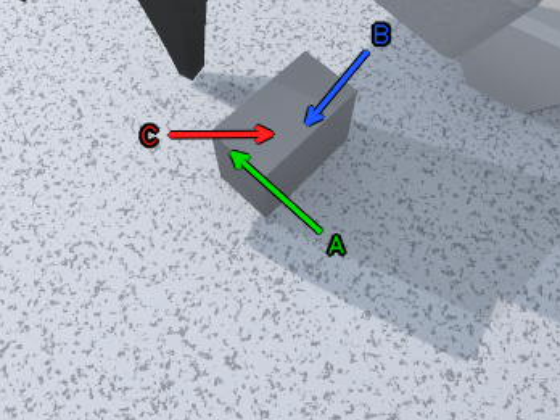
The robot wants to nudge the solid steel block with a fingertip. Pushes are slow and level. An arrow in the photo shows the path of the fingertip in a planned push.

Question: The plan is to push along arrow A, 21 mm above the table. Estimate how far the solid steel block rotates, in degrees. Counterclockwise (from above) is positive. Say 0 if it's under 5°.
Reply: -41
